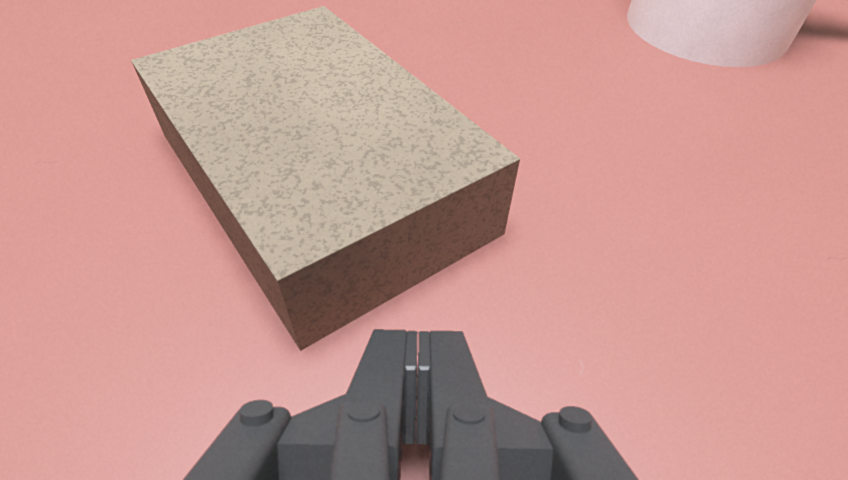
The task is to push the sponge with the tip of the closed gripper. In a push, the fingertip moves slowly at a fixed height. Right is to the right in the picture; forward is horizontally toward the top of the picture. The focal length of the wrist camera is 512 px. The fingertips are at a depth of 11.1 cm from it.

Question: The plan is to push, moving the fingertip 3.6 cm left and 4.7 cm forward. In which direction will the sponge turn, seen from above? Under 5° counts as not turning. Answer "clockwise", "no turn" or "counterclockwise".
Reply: clockwise
